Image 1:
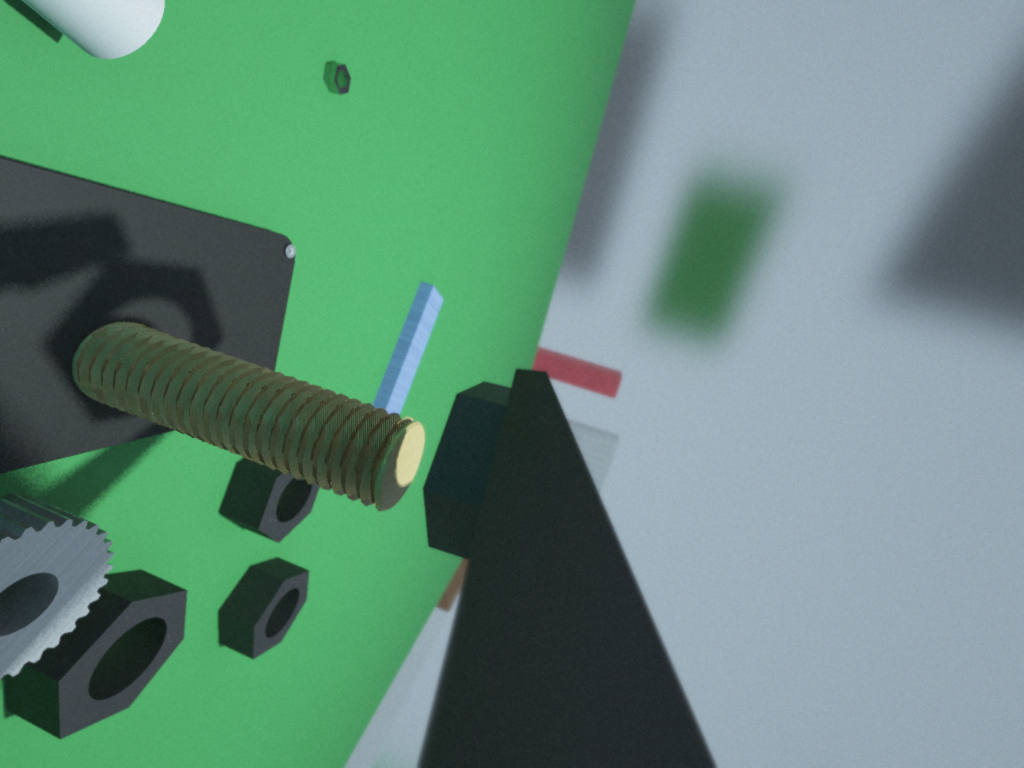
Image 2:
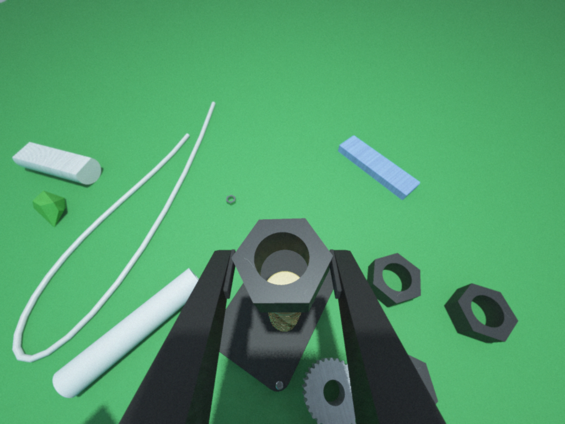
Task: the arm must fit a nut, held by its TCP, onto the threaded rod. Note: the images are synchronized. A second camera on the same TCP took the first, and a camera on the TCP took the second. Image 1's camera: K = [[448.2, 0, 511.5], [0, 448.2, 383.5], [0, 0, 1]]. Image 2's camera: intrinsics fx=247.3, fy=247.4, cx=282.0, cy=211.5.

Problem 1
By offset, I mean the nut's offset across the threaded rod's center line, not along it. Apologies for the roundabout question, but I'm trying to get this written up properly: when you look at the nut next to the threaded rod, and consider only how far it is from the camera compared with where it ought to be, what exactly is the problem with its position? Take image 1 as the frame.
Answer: It's too far from the camera
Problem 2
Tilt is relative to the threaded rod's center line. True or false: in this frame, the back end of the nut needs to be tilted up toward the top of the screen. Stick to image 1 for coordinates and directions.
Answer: False
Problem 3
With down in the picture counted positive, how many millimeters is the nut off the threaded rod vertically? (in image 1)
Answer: -6.3 mm
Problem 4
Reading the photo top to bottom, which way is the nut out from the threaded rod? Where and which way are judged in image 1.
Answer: Toward the top
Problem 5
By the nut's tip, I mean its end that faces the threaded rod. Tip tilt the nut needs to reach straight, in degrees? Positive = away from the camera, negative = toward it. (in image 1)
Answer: -2°
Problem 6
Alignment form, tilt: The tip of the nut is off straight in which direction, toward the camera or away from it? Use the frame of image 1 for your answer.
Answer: The tip is off straight by 2° away from the camera.
